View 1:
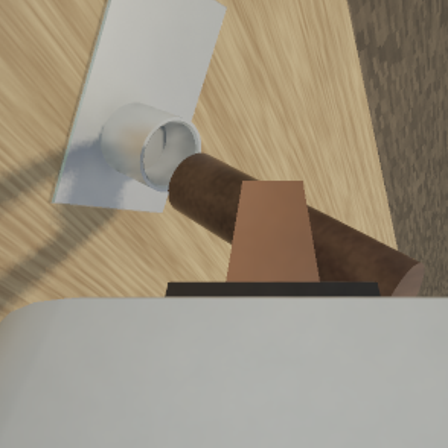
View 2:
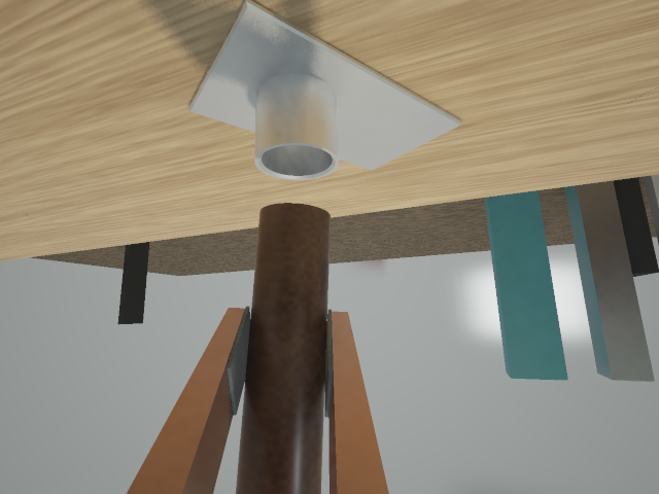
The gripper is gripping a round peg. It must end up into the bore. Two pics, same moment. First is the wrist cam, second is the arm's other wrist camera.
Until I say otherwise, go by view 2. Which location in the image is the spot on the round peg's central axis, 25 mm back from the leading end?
(290, 298)
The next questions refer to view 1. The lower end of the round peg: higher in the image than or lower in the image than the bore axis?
Lower
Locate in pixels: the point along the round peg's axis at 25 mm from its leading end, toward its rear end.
(247, 213)
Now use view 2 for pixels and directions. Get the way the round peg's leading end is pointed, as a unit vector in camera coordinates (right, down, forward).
[0.03, -0.97, 0.23]
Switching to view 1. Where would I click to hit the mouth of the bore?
(172, 155)
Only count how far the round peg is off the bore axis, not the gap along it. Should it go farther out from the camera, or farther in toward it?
Farther out from the camera, 5.8 mm.
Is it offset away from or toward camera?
Toward
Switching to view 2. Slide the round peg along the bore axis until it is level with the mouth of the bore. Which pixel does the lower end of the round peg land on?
(295, 152)
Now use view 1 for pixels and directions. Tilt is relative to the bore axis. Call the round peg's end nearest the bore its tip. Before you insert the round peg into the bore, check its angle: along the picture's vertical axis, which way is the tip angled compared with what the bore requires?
Up
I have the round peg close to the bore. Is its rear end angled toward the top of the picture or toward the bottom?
Bottom
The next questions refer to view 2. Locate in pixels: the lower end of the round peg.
(295, 215)
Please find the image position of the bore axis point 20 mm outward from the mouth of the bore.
(297, 220)
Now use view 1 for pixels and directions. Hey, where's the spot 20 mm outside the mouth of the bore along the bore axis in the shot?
(210, 171)
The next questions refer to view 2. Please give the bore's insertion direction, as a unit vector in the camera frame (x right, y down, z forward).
[-0.03, -0.98, 0.20]
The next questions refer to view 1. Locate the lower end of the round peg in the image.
(193, 183)
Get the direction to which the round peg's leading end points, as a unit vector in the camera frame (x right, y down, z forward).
[-0.74, -0.40, 0.53]
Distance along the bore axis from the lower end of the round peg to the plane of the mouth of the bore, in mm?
20.7 mm
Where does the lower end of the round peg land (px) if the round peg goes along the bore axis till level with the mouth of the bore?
(154, 165)
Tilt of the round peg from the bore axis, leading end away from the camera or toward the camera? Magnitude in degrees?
Toward, 1 degree
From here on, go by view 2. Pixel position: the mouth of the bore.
(297, 164)
